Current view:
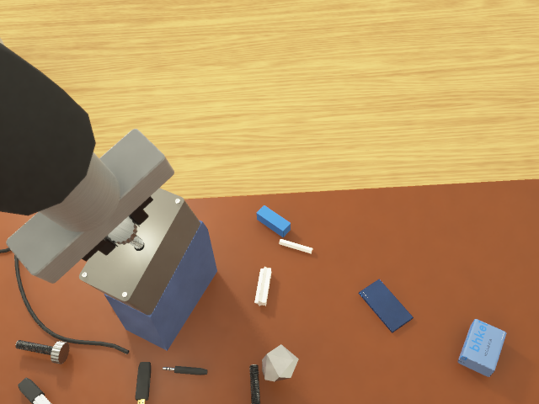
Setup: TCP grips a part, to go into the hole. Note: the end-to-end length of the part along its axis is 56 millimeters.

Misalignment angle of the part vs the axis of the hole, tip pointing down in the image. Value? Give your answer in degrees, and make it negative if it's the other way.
-6
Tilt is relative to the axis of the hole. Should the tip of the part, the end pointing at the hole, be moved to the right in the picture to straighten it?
Yes
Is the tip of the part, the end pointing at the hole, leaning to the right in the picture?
No
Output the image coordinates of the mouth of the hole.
(139, 245)
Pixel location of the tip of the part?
(138, 243)
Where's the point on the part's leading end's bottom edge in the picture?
(138, 248)
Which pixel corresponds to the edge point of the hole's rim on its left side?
(134, 246)
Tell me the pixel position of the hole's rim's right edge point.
(144, 245)
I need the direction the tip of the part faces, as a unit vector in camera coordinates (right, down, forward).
[0.05, 0.30, 0.95]
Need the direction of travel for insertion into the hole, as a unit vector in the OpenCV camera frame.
[0.14, 0.39, 0.91]
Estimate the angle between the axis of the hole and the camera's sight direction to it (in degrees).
28
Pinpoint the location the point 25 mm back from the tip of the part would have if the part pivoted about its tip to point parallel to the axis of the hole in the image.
(128, 234)
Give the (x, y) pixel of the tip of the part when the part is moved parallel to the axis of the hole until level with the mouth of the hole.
(139, 244)
